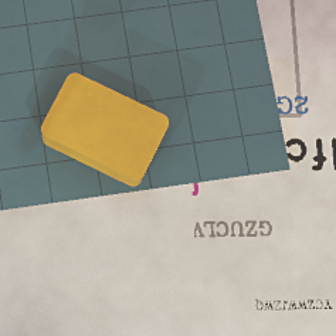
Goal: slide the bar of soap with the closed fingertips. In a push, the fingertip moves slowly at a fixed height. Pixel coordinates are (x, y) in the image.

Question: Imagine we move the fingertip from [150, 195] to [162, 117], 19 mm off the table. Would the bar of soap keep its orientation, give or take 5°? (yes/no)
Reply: no

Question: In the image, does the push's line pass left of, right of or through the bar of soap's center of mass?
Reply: Right of it

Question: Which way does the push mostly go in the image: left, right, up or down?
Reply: up
